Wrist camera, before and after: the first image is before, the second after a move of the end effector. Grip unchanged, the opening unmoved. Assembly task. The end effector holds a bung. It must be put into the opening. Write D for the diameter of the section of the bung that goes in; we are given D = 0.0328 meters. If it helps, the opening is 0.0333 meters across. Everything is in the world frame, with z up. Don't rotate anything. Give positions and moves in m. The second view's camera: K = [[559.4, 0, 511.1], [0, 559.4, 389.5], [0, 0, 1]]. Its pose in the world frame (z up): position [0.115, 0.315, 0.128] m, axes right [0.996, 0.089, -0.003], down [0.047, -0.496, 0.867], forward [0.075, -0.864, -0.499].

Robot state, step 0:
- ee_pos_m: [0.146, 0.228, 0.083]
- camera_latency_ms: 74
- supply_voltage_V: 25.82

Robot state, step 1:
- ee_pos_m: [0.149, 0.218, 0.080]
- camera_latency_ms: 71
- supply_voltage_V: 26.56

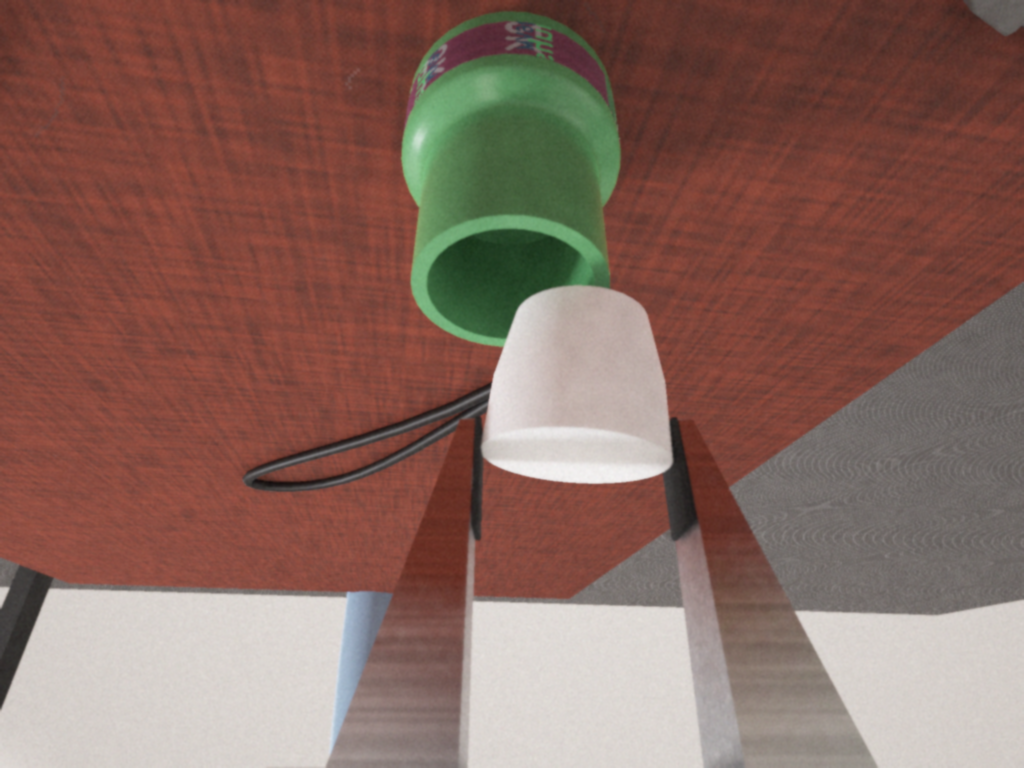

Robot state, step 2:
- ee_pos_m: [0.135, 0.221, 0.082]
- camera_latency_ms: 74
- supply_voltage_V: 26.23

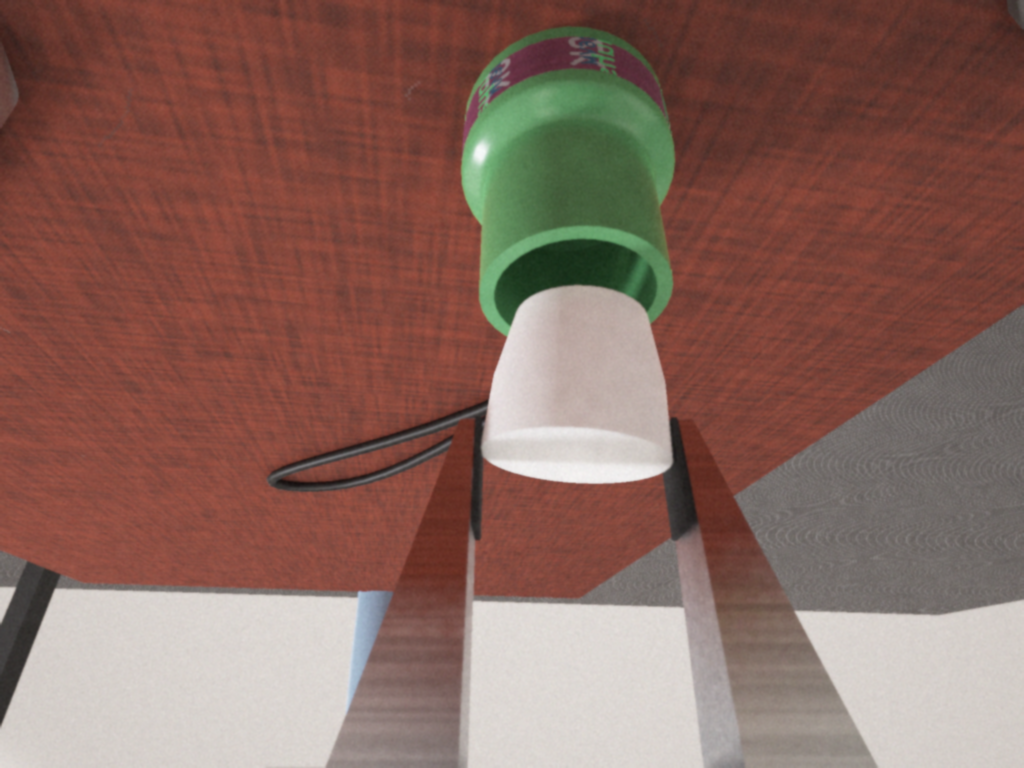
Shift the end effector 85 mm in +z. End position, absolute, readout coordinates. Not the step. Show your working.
Now at [0.135, 0.221, 0.082]
Move by [0.000, 0.000, 0.085]
x: 0.135 + 0.000 = 0.135
y: 0.221 + 0.000 = 0.221
z: 0.082 + 0.085 = 0.167
Answer: [0.135, 0.221, 0.167]

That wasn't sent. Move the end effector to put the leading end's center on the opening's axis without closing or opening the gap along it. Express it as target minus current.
[-0.001, 0.001, 0.000]
